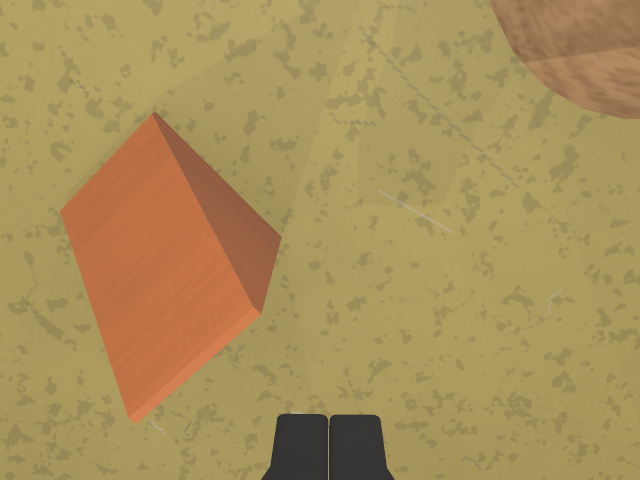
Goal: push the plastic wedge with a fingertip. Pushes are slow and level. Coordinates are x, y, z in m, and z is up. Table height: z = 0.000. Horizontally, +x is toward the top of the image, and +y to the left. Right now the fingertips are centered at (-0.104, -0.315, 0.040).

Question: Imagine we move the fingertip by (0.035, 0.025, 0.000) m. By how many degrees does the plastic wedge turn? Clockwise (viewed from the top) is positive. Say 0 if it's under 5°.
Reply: -34

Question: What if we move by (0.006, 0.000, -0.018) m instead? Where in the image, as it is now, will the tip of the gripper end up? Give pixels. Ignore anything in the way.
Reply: (329, 379)

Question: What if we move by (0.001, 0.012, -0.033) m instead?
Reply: (282, 361)

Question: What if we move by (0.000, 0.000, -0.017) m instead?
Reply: (328, 400)
